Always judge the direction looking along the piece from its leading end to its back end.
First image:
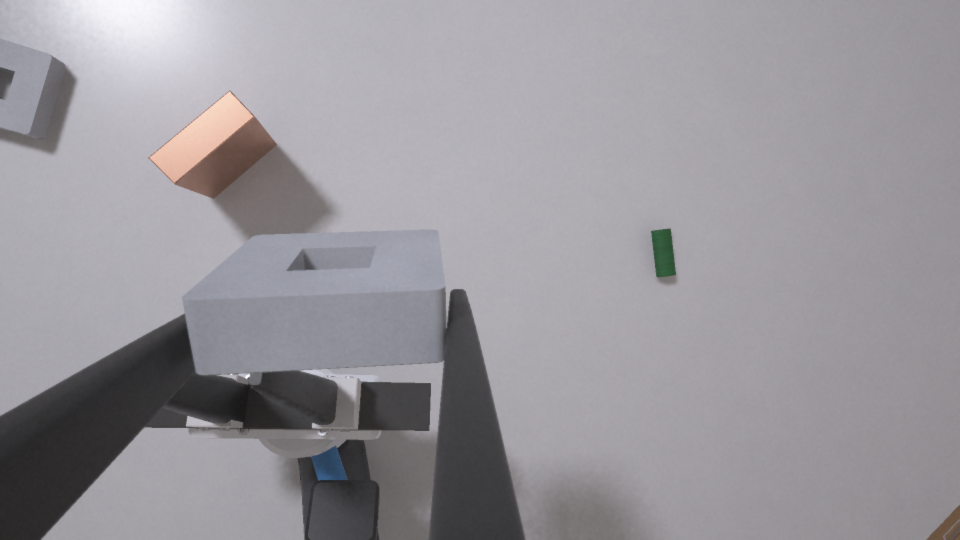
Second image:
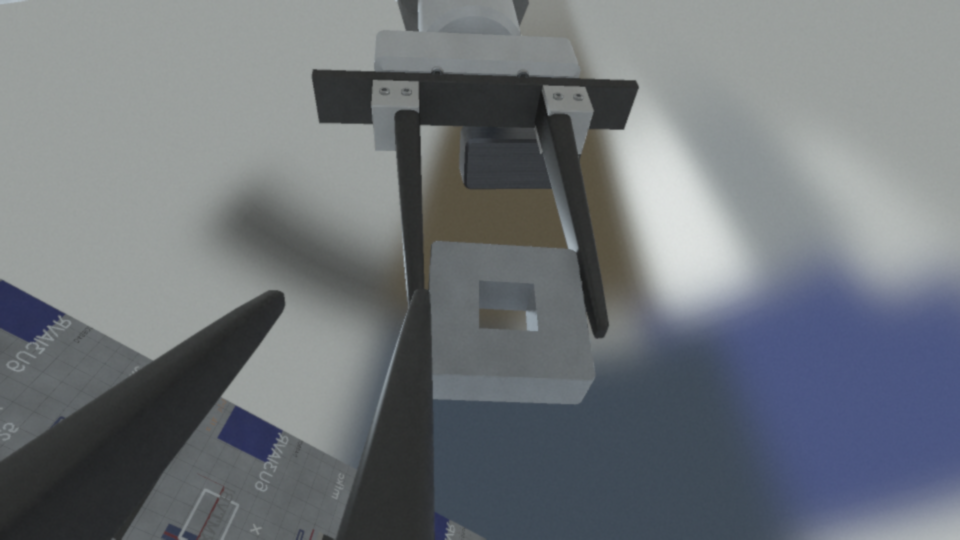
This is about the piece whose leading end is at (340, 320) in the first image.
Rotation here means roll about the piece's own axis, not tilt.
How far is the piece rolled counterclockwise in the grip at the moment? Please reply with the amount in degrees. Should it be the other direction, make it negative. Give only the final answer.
-4
